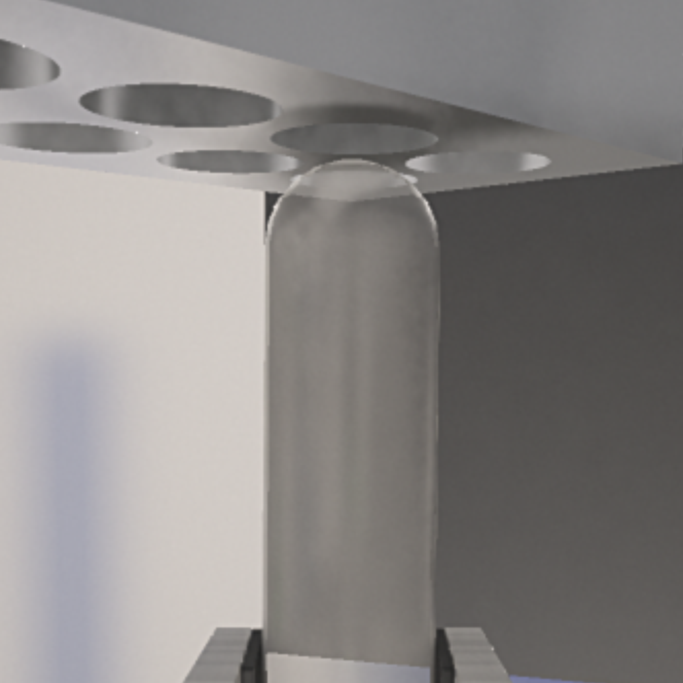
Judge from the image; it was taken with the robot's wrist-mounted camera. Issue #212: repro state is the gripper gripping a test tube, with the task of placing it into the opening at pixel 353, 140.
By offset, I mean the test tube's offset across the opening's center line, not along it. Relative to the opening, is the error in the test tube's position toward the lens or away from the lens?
Toward the lens
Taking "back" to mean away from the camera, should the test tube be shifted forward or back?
back
